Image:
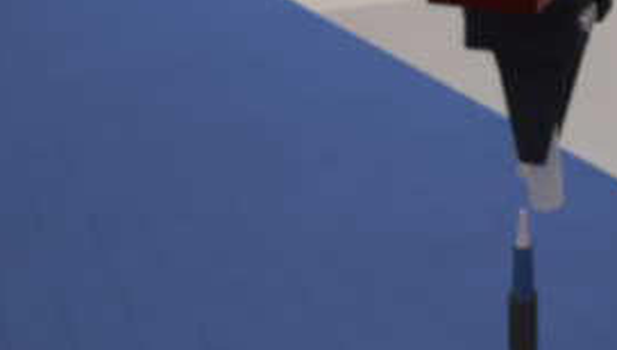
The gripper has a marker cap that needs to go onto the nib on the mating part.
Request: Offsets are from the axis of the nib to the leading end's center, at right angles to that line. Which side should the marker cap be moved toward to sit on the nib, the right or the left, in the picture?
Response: left
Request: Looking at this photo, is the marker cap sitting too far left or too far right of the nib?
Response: It's sitting too far right.
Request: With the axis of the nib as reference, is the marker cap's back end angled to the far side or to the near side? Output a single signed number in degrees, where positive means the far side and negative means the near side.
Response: -9
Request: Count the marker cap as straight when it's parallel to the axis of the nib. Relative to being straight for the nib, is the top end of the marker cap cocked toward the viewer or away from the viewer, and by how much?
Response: Toward the viewer, 9°
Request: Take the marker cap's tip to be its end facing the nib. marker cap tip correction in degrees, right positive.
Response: -6
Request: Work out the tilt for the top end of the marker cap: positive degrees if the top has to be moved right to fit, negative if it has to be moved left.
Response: +6°
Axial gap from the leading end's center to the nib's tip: 1.0 mm
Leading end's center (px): (546,201)
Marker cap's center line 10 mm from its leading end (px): (543,172)
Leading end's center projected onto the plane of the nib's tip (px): (546,204)
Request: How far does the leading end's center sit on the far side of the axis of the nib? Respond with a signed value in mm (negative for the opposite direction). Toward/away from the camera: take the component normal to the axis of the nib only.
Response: +4.2
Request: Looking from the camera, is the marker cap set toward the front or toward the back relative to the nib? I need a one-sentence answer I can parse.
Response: It is set toward the back.
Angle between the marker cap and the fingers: 12 deg
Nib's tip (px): (522,211)
